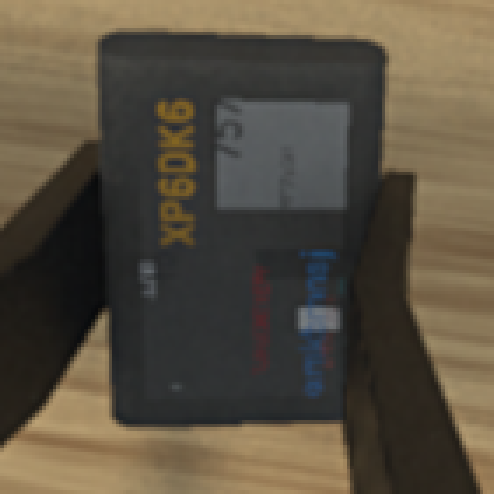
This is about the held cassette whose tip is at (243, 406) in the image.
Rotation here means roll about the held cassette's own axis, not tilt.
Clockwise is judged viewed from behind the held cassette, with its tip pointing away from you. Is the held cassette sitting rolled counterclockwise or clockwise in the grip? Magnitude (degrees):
12 degrees counterclockwise
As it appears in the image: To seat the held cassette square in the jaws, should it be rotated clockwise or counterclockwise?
Clockwise
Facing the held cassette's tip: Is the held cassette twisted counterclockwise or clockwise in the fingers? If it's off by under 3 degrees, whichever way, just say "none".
Clockwise
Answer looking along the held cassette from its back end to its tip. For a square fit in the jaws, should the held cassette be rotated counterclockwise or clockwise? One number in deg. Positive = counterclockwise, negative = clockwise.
-12
